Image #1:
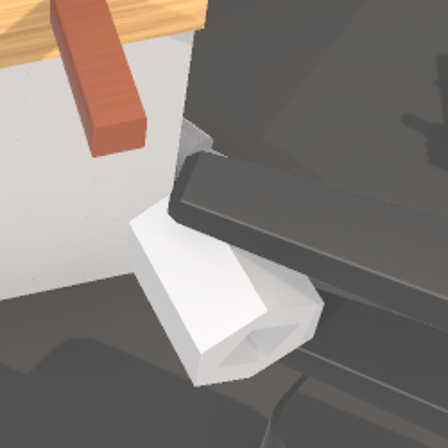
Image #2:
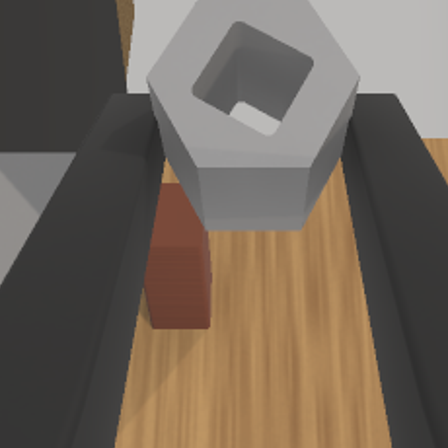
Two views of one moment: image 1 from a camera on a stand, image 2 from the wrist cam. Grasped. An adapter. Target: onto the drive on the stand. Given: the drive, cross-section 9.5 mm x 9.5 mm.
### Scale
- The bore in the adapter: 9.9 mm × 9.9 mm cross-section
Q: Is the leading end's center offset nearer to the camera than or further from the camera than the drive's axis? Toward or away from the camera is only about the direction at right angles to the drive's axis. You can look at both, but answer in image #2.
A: Nearer
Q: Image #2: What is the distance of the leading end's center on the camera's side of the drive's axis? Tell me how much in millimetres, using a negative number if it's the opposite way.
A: +4.5
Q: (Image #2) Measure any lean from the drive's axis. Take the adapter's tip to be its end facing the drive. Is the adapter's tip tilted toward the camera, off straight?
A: No.
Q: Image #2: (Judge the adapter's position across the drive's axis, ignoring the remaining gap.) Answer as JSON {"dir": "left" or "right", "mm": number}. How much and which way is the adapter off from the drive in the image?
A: {"dir": "right", "mm": 11.6}
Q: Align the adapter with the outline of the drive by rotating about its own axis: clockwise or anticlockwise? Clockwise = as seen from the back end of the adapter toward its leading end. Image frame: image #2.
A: Anticlockwise
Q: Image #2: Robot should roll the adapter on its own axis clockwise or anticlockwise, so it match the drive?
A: anticlockwise
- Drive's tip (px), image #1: (119, 138)
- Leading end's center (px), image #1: (183, 216)
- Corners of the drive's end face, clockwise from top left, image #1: (92, 128), (147, 117), (144, 147), (91, 158)
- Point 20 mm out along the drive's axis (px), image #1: (152, 239)
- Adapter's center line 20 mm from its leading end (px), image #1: (248, 327)
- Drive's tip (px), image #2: (170, 214)
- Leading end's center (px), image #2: (253, 151)
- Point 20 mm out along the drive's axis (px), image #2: (159, 141)
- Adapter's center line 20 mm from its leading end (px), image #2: (253, 87)
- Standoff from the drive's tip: 23.3 mm
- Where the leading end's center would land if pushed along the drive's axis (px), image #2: (254, 235)
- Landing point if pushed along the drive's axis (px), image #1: (141, 94)
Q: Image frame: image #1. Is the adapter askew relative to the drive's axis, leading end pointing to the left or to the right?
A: Left
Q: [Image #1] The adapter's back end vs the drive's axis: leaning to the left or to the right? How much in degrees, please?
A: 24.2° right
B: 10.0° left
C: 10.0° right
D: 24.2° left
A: C
